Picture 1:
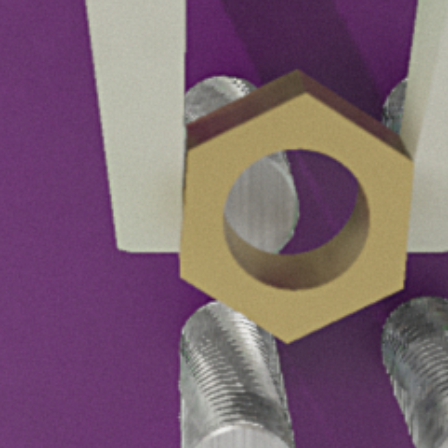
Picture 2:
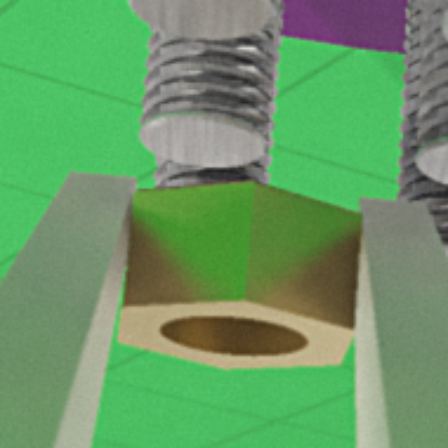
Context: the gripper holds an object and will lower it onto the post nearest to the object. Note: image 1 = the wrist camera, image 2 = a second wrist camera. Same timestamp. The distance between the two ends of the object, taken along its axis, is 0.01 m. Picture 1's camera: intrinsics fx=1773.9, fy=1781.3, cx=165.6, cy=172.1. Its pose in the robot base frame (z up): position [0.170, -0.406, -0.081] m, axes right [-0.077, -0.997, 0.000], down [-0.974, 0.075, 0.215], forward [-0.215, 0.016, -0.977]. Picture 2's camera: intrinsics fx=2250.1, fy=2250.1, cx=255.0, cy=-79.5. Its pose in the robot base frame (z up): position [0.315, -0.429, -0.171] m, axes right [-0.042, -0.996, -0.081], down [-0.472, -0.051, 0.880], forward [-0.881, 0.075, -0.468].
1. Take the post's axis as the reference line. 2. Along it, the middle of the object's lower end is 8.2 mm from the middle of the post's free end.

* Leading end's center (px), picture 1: (288,188)
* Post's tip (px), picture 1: (238,209)
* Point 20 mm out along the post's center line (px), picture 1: (247,264)
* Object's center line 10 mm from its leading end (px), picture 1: (296,219)
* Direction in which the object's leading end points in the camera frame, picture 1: [0.00, -0.26, 0.97]
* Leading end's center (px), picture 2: (244,220)
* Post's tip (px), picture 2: (203,144)
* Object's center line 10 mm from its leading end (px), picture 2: (234,334)
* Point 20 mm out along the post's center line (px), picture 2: (181,362)
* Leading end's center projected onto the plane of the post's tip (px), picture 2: (251,131)
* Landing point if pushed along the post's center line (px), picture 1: (282,169)
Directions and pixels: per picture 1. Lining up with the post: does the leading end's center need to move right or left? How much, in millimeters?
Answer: Left, 4 mm
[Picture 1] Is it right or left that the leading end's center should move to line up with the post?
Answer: Left
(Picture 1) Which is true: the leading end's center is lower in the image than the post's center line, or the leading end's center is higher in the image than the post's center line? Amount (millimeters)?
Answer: Higher, 4 mm
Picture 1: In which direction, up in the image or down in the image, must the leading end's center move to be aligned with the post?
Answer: Down
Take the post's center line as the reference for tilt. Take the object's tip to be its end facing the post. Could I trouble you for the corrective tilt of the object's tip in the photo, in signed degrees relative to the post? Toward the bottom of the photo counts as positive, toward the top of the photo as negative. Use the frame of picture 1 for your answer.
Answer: +3°
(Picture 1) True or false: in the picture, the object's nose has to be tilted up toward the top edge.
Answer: False
